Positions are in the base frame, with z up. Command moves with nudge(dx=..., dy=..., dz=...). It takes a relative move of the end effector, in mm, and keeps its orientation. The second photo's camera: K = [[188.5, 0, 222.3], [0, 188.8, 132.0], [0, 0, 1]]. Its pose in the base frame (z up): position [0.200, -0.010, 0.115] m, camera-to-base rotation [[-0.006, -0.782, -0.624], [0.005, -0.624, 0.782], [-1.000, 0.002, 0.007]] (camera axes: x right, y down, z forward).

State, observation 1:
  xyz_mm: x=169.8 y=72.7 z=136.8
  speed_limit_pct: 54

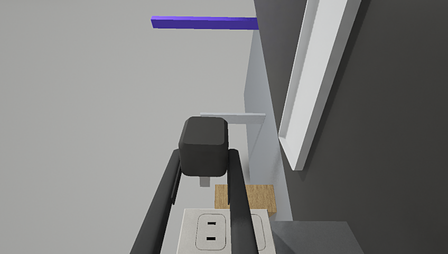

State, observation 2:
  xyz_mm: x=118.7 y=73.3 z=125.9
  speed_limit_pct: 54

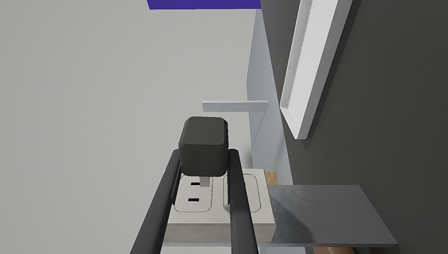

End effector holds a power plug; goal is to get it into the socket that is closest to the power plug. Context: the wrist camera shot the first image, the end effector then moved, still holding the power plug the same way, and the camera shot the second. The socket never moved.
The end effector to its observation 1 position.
nudge(dx=51.1, dy=-0.6, dz=10.9)
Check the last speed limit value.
54%
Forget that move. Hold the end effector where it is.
nudge(dx=0.0, dy=0.0, dz=0.0)
